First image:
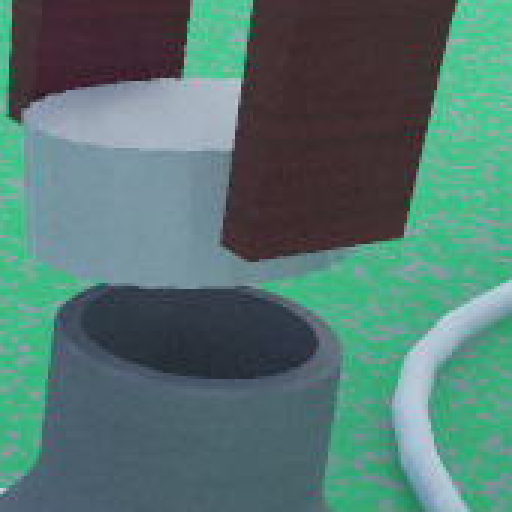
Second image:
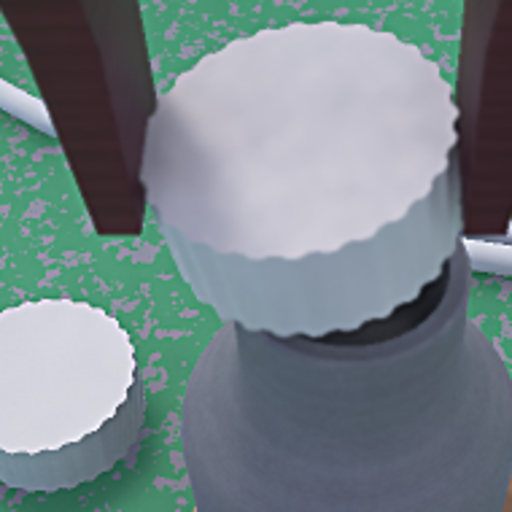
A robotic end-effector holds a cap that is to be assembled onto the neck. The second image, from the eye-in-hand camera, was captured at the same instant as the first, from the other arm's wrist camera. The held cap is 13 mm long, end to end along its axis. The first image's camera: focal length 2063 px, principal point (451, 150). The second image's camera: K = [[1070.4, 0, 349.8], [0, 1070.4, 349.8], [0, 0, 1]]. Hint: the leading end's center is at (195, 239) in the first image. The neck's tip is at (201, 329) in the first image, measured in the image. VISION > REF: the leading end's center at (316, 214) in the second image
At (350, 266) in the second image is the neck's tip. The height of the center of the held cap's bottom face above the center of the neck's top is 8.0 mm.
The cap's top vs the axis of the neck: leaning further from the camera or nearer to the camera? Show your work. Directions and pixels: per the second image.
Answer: If it were straight, the cap would be seen about 44° from end-on
It's seen about 42° from end-on
Its top leans 44 - 42 = 2° nearer to the camera, so its leading end points further from the camera
Answer: Nearer
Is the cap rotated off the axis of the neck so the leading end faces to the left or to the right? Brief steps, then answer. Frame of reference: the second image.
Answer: Leading end at (316, 214)
10 mm back along its center line: (300, 151)
If it were straight, that would be at (314, 147)
The difference has a component of 13.8 px to the left
At about 9.63 px/mm, that's 13.8 / 9.63 = 1.4 mm
Its top leans asin(1.4 / 10) = 8° that way, so its leading end points to the right
Answer: Right
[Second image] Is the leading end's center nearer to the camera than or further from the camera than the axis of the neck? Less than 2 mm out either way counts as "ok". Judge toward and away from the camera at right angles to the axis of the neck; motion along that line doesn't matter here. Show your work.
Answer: The second image: leading end at (316, 214), neck at (350, 266)
The first image: leading end at (195, 239), neck at (201, 329)
Let g be the gap along the axis, d the offset away from the second image's camera, and s the offset to the right in the second image
s ≈ -3.7 mm
In the second image it looks 5.8 mm out along the axis: 0.66 g + 0.75 d + 0.02 s = 5.8
In the first image it looks 8.7 mm out along the axis: 0.92 g + 0.25 d - 0.3 s = 8.7
Solving: g = 8.0 mm, d = 0.8 mm
Answer: ok
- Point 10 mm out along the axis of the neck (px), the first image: (213, 234)
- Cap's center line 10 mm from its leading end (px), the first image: (194, 141)
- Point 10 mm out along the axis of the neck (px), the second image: (349, 206)
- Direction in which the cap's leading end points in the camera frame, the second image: [0.14, 0.54, 0.83]
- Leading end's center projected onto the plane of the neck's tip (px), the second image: (318, 261)
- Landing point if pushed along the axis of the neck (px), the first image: (185, 314)
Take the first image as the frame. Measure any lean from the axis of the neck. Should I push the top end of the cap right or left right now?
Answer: Right
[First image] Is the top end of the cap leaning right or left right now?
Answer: Left
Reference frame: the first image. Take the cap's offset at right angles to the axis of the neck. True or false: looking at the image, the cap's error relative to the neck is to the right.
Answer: False
